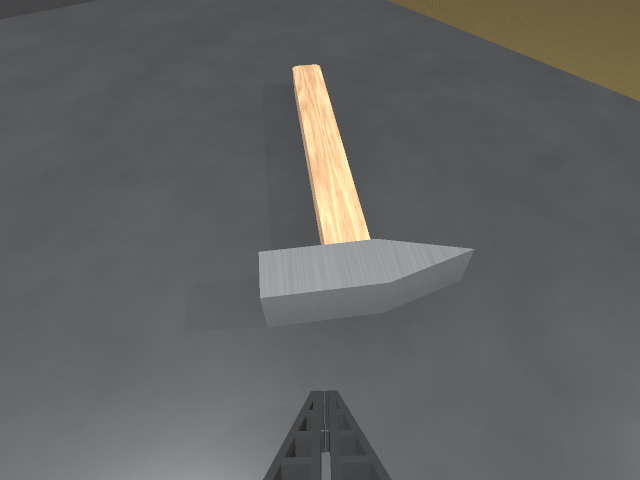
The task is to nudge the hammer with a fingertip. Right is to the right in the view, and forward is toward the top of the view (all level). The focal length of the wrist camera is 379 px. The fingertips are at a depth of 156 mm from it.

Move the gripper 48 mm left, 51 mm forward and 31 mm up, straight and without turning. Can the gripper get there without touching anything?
Yes.
